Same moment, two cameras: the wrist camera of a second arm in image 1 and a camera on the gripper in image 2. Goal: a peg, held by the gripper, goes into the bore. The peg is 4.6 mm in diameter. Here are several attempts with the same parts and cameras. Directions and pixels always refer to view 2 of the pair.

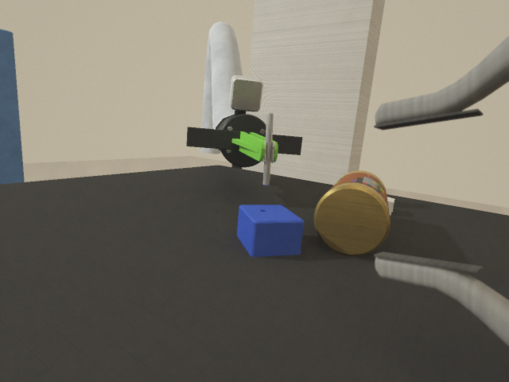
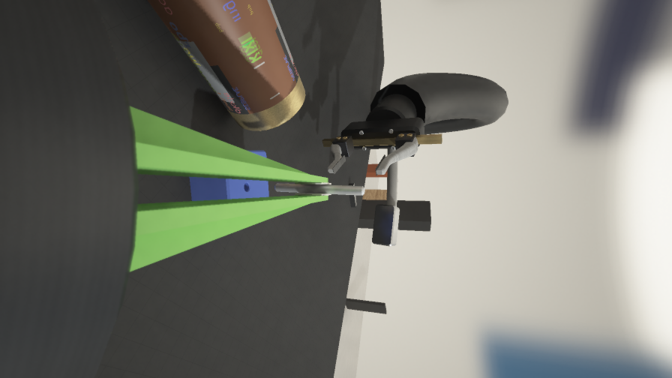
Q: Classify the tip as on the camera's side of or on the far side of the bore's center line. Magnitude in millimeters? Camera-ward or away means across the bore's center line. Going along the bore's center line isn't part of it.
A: 0 mm
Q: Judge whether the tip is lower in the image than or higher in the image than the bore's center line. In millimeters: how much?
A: 0 mm
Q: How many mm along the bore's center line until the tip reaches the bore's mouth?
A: 18 mm

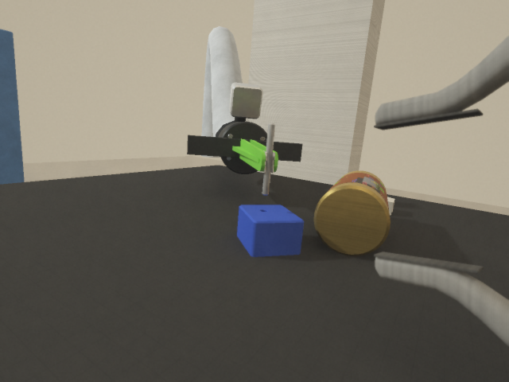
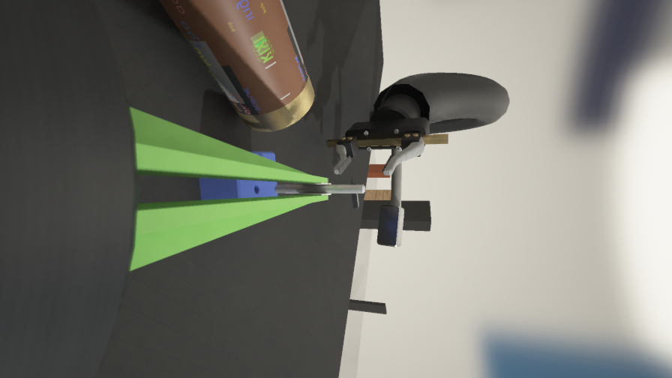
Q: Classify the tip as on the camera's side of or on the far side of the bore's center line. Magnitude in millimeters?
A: 0 mm
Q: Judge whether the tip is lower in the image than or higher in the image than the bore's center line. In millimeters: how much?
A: 0 mm
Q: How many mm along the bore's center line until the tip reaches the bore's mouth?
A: 11 mm
